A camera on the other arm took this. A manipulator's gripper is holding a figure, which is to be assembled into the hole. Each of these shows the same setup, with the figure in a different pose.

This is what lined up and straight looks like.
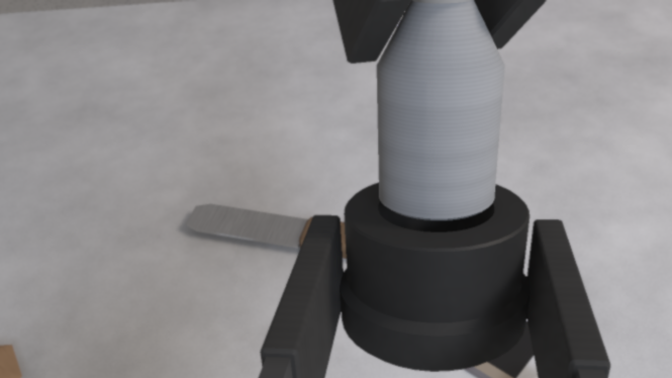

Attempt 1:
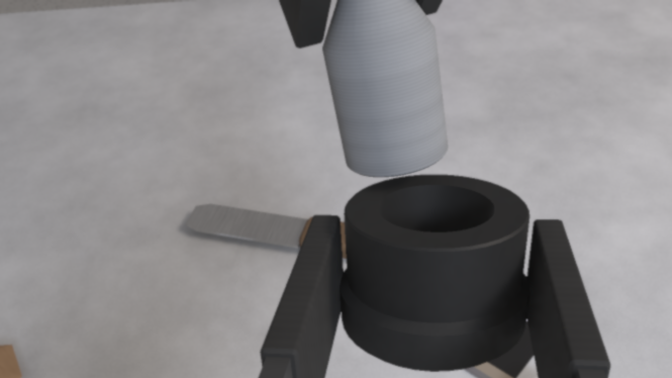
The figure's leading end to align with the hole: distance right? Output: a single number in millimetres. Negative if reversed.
7.3

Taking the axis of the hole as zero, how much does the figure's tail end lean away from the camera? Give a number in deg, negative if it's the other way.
-4

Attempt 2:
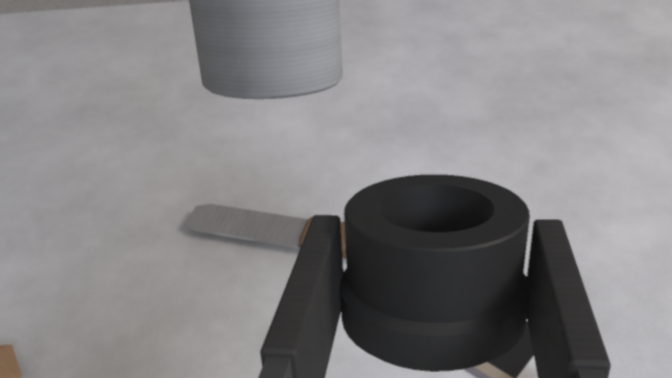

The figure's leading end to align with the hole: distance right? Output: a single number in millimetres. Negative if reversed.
25.2

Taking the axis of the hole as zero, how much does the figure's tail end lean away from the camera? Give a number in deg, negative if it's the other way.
0

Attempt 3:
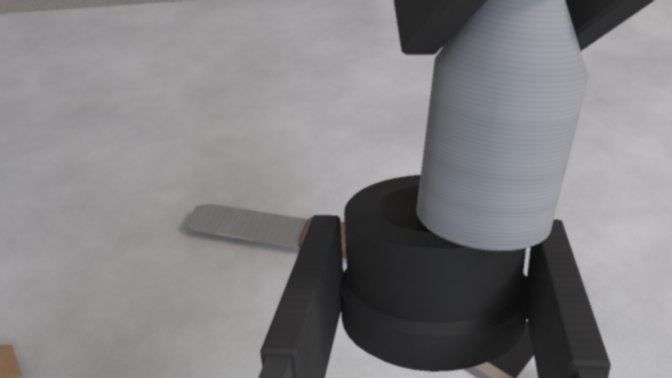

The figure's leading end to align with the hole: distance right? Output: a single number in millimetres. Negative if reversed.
-7.6

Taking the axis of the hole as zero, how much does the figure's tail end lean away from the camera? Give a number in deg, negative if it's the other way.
-1

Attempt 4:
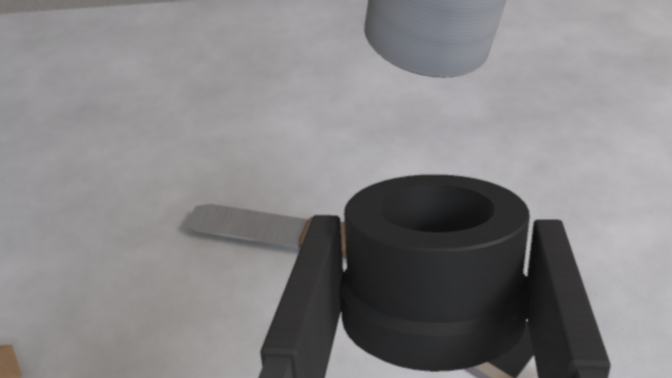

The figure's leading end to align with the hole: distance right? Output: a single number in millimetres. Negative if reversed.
2.3

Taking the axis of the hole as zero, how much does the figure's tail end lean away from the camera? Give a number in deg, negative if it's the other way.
-21

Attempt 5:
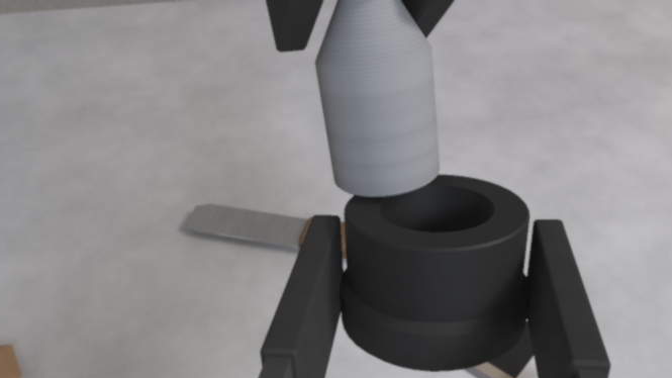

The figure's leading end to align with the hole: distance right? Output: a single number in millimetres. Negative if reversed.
9.0

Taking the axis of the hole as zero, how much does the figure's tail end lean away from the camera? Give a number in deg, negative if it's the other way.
-2
